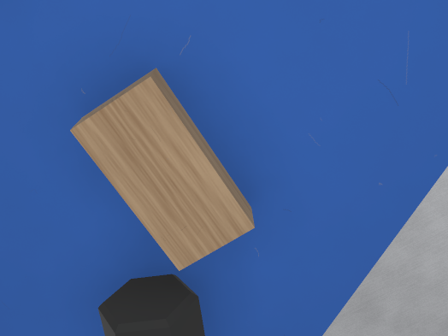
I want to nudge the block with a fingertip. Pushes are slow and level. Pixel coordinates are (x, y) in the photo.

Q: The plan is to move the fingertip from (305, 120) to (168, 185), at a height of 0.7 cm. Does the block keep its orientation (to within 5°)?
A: No
